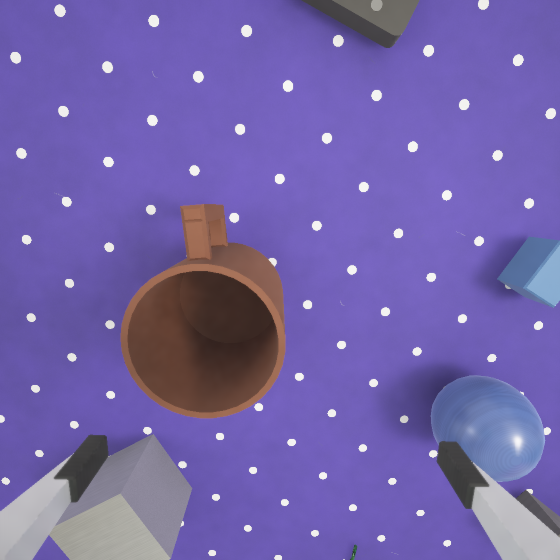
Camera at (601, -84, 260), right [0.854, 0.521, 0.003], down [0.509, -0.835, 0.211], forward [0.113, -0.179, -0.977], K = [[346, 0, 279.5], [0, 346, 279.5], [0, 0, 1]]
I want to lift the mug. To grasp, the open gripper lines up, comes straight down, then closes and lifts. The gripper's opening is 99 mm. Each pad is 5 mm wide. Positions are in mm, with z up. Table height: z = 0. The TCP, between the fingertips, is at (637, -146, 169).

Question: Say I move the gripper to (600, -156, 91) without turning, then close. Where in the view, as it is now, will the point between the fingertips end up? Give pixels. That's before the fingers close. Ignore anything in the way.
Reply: (202, 325)

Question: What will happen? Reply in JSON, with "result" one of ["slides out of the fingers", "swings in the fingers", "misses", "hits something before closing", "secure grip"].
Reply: {"result": "secure grip"}

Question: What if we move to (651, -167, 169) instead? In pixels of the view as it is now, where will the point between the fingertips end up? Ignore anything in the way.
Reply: (275, 517)

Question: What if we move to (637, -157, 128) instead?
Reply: (261, 401)
